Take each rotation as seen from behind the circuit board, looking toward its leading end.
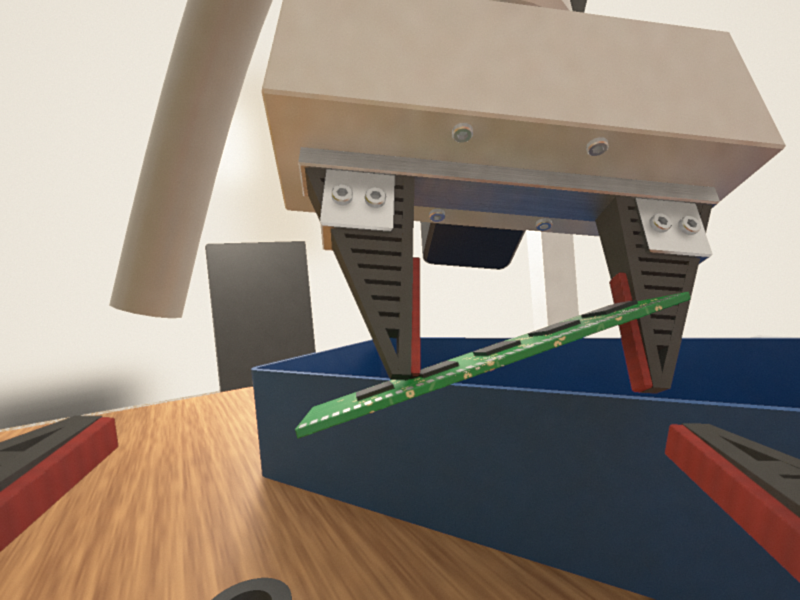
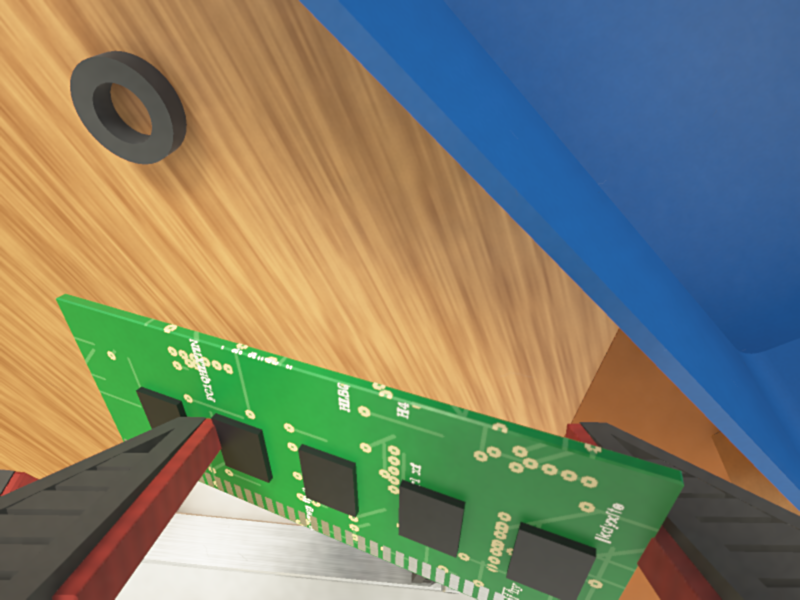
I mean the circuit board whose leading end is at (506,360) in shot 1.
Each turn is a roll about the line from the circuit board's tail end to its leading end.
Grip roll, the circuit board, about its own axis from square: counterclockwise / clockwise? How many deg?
clockwise, 22°
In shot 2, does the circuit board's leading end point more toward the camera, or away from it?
away
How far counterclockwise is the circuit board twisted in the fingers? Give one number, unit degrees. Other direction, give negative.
-22
